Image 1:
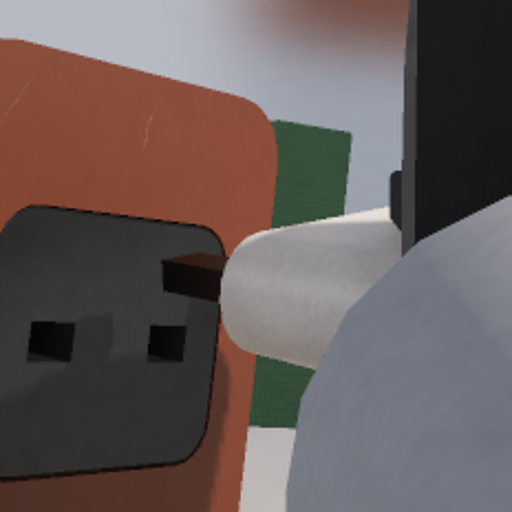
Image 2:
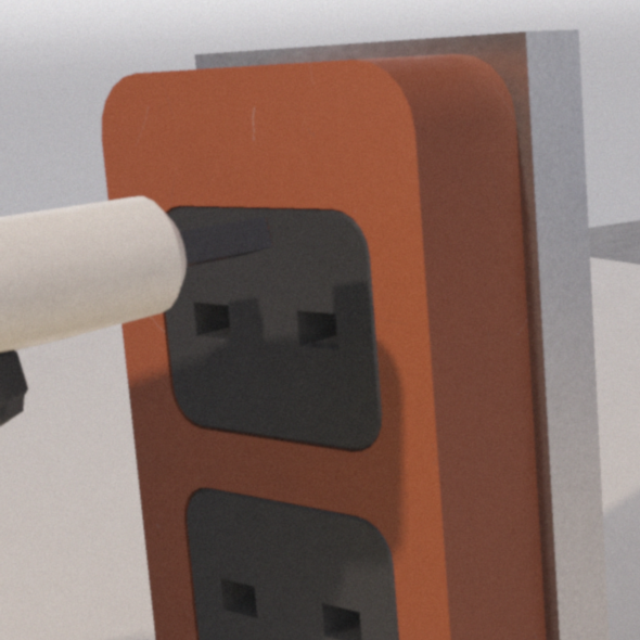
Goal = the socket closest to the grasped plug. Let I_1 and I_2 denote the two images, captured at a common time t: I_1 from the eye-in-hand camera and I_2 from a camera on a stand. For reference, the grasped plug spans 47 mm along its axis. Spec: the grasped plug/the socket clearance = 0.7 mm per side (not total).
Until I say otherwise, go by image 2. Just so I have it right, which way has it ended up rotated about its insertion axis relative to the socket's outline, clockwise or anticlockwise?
Anticlockwise

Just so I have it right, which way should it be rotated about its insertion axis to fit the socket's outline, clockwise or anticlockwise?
Clockwise

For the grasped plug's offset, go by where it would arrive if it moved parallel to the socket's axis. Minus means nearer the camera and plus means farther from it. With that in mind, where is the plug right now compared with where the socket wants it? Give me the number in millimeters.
-10.1 mm

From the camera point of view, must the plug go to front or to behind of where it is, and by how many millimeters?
To behind, 10.1 mm

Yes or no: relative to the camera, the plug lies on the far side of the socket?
No

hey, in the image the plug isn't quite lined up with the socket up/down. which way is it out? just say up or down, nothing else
up

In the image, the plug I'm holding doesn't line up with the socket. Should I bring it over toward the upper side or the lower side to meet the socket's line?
lower

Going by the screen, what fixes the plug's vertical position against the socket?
Bring it lower

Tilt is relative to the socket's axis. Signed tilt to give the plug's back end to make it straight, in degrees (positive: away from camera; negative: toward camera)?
-6°

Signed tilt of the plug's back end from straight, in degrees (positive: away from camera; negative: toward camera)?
+6°

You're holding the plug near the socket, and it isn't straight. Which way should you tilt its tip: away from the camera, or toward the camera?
away
